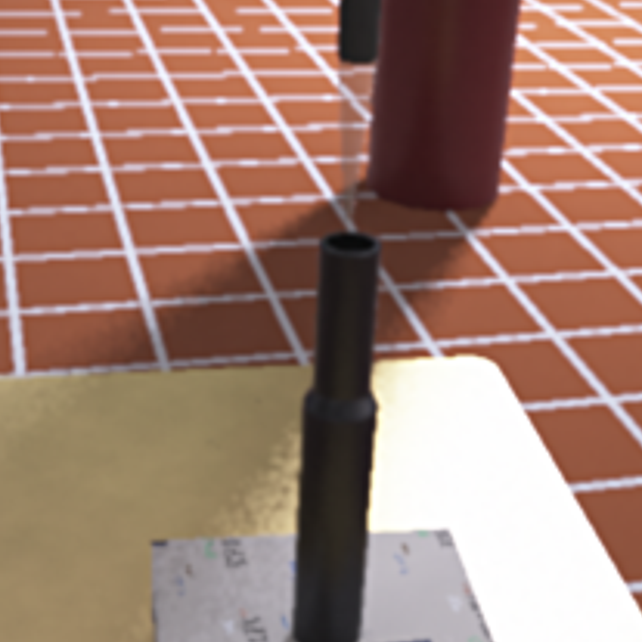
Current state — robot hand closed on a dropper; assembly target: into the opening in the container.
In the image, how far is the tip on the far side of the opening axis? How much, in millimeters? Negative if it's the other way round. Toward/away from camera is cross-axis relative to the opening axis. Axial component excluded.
1
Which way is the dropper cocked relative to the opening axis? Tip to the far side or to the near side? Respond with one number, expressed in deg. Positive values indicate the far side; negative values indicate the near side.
-2
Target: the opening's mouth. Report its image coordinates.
[350, 242]
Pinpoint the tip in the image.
[347, 220]
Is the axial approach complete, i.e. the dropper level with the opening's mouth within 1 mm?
no
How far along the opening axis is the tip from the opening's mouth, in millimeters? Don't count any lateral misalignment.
5 mm
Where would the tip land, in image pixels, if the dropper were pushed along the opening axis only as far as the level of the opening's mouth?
[346, 240]
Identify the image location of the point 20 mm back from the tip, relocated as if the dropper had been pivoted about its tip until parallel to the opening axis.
[352, 136]
